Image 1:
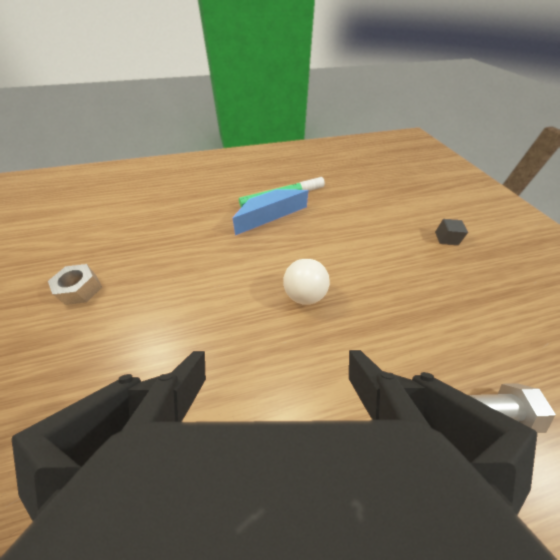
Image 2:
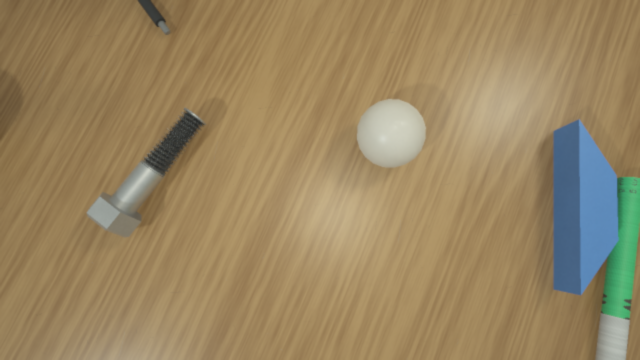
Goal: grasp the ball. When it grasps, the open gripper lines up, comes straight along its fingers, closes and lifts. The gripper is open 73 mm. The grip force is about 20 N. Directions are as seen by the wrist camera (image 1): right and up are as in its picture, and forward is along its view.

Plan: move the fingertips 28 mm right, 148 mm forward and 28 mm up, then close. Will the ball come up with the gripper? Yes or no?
Yes
